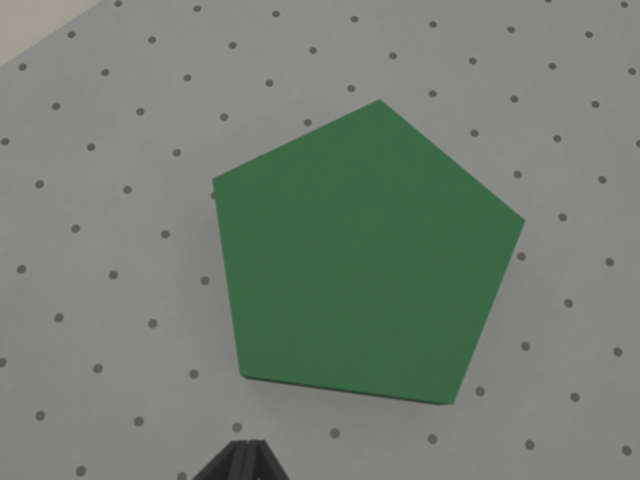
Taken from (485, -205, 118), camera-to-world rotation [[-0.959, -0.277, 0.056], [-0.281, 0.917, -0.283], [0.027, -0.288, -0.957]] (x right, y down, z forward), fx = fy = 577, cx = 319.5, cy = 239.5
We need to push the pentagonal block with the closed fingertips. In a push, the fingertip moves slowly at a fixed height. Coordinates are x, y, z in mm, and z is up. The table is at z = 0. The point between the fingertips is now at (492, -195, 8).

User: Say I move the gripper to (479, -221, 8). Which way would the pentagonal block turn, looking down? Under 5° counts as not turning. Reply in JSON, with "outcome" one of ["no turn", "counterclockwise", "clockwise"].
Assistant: {"outcome": "counterclockwise"}

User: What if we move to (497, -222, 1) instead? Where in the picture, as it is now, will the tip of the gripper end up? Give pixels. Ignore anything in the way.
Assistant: (272, 309)
